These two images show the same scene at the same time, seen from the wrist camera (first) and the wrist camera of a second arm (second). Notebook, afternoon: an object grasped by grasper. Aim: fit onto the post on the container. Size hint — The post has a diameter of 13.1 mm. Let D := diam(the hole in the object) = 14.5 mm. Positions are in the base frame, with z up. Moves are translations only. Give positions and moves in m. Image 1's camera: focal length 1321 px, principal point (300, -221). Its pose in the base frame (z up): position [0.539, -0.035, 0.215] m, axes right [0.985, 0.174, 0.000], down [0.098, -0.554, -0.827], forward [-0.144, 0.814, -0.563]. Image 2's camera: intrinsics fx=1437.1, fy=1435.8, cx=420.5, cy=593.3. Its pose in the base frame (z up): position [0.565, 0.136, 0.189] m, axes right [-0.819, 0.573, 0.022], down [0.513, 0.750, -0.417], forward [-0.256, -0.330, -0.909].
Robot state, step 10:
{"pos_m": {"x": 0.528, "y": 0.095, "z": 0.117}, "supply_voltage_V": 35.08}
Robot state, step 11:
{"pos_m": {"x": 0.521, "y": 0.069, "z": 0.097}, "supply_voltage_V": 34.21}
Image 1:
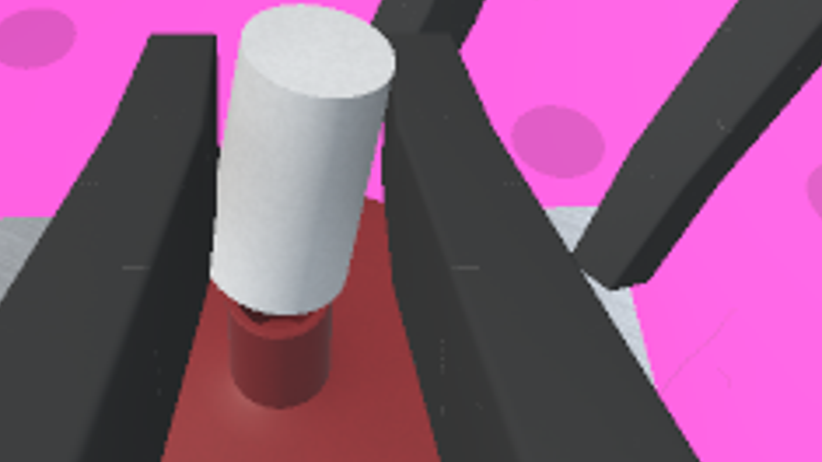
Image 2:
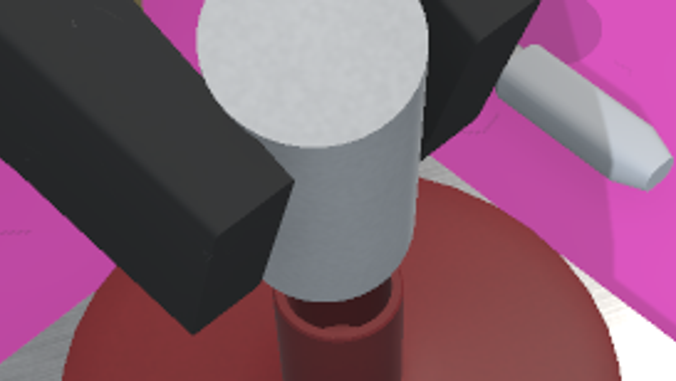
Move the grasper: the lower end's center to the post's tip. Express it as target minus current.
{"x": 0.000, "y": 0.002, "z": -0.008}
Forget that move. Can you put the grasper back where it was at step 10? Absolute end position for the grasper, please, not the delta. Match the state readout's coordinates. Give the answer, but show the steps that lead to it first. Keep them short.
Now at {"x": 0.521, "y": 0.069, "z": 0.097}
Move by {"x": 0.007, "y": 0.026, "z": 0.020}
x: 0.521 + 0.007 = 0.528
y: 0.069 + 0.026 = 0.095
z: 0.097 + 0.020 = 0.117
Answer: {"x": 0.528, "y": 0.095, "z": 0.117}
